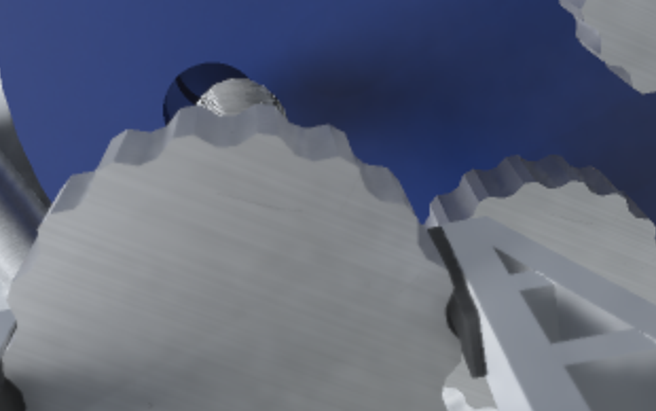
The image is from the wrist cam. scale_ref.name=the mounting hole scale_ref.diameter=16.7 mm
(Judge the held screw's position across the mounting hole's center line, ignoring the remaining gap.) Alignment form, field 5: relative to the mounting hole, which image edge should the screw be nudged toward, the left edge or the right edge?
Left edge
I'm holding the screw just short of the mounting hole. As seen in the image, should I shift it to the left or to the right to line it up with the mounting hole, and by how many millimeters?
To the left, 4 mm
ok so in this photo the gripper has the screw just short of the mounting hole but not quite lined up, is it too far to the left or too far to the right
too far to the right
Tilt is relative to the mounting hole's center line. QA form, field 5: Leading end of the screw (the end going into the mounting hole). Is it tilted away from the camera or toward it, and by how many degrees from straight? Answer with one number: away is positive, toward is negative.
4°
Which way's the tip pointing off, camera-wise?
Away from the camera.
